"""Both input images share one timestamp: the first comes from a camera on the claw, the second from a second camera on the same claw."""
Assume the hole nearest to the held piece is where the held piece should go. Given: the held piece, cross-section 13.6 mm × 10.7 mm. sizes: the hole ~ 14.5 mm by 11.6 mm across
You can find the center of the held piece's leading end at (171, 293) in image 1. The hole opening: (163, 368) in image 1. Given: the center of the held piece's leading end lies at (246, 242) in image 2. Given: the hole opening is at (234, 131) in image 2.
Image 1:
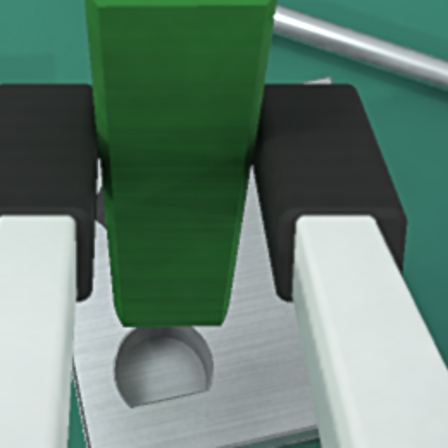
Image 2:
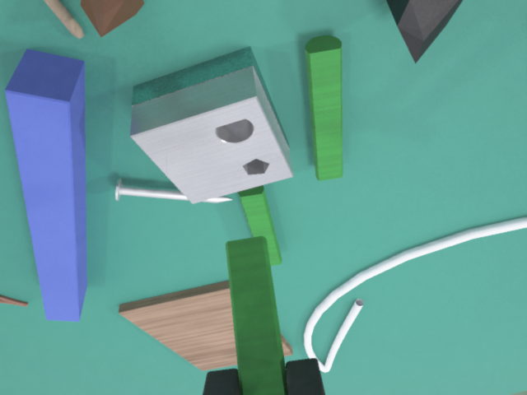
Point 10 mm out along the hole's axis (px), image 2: (236, 151)
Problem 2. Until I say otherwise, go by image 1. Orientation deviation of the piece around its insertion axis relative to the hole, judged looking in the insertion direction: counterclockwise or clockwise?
clockwise
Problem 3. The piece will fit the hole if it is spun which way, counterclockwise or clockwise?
counterclockwise
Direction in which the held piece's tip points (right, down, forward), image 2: [-0.13, -0.89, 0.44]
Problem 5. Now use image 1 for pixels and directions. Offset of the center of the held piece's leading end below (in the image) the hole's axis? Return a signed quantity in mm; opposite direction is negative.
-1.3
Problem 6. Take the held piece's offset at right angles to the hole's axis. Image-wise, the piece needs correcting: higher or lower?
Lower
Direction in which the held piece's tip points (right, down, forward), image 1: [0.02, 0.49, 0.87]
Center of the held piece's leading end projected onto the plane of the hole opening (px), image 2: (236, 133)
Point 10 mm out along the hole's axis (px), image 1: (165, 357)
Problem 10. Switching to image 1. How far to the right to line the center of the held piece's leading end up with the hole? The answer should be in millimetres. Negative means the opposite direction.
+0.3
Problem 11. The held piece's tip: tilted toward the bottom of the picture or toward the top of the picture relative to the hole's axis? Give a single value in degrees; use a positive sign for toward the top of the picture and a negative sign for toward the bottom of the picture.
-6.5
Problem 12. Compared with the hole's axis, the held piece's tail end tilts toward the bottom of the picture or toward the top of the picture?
Up
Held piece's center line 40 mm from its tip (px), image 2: (262, 374)
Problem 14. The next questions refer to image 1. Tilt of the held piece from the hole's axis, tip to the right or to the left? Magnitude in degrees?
Right, 1.2°
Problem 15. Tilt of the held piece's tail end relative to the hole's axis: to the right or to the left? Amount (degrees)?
Left, 1.2°
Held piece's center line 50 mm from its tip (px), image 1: (177, 99)
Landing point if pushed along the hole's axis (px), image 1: (161, 358)
